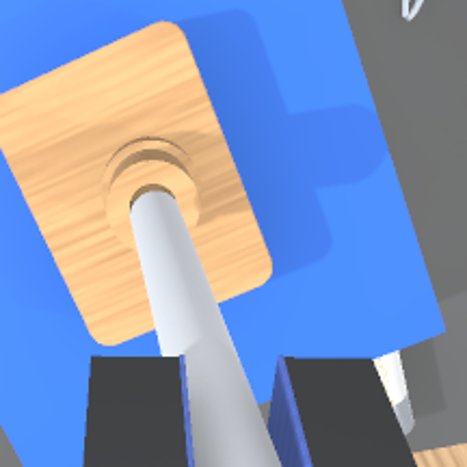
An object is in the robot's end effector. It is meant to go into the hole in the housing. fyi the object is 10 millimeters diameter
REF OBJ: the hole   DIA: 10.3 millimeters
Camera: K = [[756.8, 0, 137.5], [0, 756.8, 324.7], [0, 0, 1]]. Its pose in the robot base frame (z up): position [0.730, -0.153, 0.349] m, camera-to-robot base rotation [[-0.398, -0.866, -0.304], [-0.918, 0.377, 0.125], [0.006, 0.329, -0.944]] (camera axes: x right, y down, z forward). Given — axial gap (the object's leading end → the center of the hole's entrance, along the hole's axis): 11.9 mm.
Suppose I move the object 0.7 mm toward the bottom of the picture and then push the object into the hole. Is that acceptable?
No. Swing the object's tail end 5° to the left and 11° toward the top of the picture, pivoting on its tip. Then make that move, and slide it straight in.

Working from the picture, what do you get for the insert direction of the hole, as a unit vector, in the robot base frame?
[0.00, 0.00, -1.00]

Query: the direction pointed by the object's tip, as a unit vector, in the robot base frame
[0.20, 0.01, -0.98]

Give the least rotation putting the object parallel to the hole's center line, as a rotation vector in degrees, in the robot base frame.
[-1, 12, 0]
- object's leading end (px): [155, 215]
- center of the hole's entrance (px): [153, 207]
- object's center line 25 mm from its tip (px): [172, 269]
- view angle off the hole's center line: 10°
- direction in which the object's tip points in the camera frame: [-0.10, -0.49, 0.86]
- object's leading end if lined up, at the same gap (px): [154, 218]
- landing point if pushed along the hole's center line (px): [153, 204]
